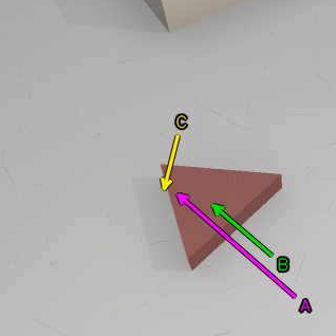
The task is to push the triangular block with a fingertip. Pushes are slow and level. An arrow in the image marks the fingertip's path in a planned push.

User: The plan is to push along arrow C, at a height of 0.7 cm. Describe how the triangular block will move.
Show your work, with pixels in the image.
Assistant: The push goes from (177, 136) to (164, 188).
In the image, it goes mostly down.
The center of mass is at (211, 203).
The push's line passes left of the center of mass.
Pushing down, left of the center of mass, turns it counterclockwise.
Answer: It slides, and turns counterclockwise by about 25° (seen from above).
